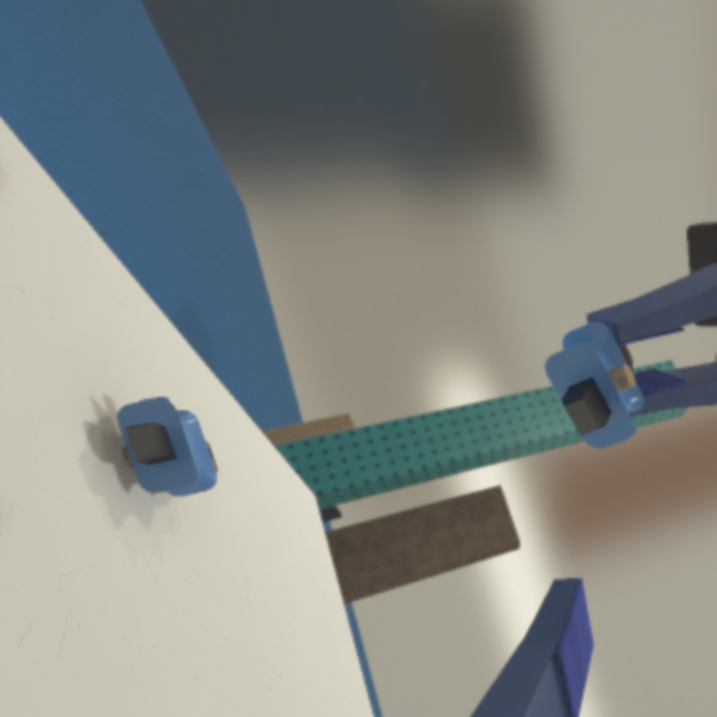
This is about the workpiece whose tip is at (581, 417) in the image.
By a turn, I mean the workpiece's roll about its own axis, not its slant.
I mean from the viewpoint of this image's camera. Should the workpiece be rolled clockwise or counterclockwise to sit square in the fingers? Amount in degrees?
clockwise, 21°
